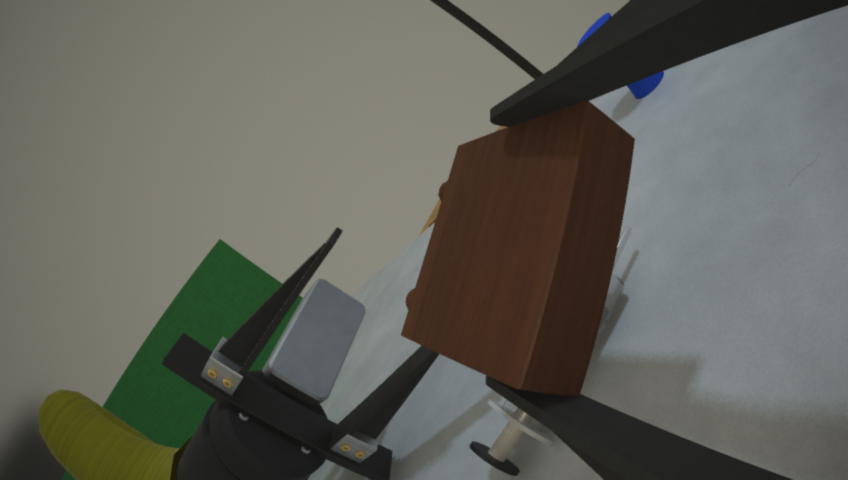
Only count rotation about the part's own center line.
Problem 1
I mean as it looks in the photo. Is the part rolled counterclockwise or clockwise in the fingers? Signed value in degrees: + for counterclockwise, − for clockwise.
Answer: -18

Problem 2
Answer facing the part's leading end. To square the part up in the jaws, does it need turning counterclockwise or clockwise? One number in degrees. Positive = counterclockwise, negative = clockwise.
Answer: -18

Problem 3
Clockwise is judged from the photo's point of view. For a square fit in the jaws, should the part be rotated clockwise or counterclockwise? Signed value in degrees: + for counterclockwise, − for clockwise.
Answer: 18

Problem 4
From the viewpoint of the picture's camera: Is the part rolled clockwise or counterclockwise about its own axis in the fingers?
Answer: Clockwise
